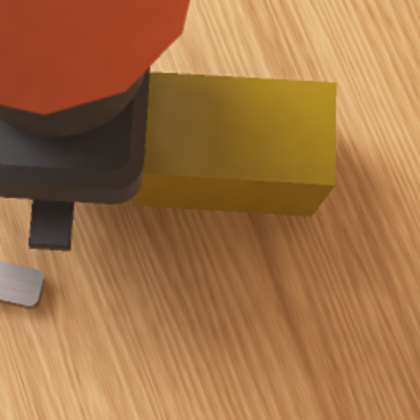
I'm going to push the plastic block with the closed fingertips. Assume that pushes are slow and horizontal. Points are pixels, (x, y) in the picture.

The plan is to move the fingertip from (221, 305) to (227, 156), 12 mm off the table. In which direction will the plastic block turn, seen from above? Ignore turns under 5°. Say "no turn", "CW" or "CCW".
no turn
